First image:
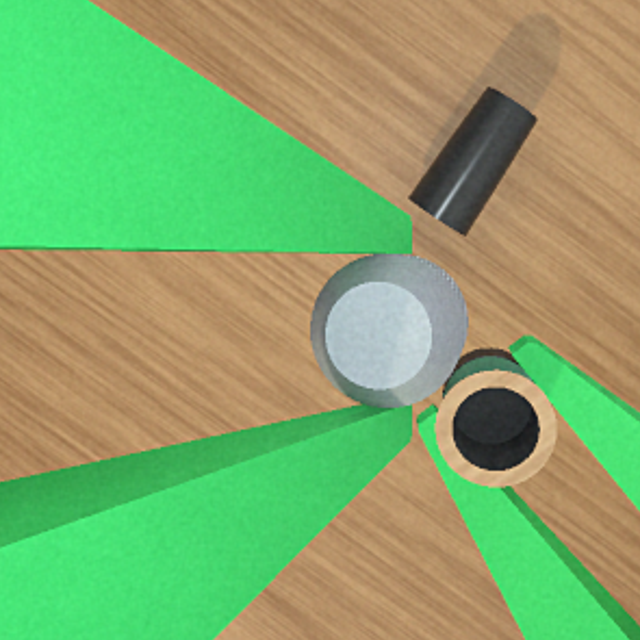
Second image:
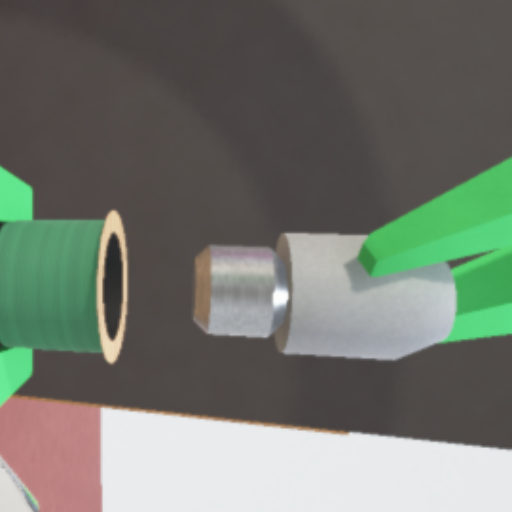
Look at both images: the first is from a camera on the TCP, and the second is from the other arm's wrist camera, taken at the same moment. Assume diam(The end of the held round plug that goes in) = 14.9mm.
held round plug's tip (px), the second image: (193, 288)
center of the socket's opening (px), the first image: (495, 429)
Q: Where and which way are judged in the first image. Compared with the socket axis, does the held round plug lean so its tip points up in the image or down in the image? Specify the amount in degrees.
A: down, 7°
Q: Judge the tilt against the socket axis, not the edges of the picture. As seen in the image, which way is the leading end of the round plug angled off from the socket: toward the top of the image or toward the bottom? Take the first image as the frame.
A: bottom
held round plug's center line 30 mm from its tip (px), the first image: (386, 330)
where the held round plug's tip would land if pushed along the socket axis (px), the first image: (412, 306)
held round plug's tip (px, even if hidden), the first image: (410, 315)
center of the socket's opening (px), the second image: (113, 286)
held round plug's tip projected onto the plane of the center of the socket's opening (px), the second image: (142, 287)
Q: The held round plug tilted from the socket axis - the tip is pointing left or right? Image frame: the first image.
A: right
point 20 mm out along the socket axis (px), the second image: (265, 290)
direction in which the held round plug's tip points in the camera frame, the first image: [0.14, 0.00, 0.99]
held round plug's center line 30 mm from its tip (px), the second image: (386, 297)
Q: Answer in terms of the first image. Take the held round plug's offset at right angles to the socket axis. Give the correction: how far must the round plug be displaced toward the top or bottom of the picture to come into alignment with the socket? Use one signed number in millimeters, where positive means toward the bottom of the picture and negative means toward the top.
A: +22 mm
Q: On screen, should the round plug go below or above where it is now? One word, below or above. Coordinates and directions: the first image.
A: below
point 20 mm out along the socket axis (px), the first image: (503, 471)
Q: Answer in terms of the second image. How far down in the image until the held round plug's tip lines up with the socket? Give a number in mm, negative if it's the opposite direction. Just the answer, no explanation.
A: 0
